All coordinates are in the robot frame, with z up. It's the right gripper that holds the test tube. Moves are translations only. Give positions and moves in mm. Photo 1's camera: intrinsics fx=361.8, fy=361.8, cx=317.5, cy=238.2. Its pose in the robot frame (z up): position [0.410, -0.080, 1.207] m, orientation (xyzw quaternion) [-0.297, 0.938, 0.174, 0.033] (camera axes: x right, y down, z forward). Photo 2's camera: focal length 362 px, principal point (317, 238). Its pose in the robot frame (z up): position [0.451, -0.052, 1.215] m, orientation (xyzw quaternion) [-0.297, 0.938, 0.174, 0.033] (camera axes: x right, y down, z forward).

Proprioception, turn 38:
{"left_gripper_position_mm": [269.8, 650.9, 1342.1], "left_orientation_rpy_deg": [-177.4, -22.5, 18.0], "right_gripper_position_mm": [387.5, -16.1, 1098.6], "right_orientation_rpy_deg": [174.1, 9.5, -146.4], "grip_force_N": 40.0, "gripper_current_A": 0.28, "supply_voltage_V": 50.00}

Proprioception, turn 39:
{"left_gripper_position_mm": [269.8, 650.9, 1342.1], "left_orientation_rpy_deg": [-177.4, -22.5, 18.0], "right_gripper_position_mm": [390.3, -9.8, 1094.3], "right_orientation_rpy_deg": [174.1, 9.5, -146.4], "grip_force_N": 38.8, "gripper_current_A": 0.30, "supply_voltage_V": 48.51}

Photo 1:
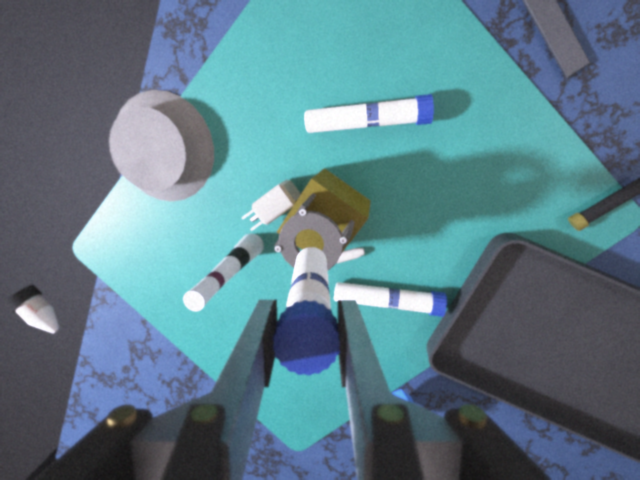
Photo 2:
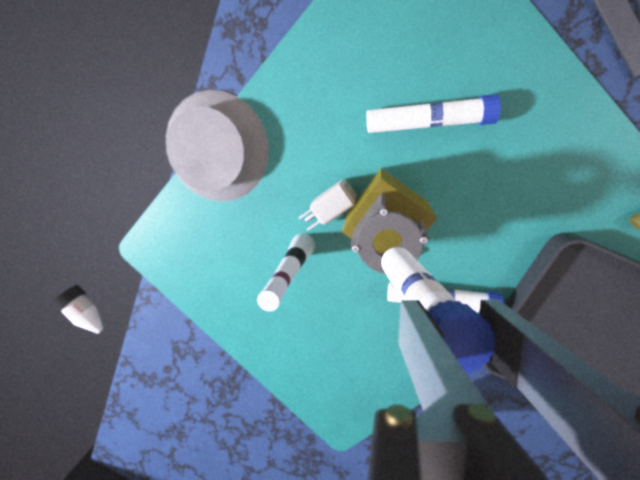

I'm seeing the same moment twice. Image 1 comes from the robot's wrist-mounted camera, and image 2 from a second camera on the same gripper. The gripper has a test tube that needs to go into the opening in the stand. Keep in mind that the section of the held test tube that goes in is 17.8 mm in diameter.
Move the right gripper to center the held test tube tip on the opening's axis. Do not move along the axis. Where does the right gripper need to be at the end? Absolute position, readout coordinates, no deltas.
[397.1, -10.8, 1094.3]
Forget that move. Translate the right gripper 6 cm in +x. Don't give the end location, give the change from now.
[60.0, 0.0, 0.0]
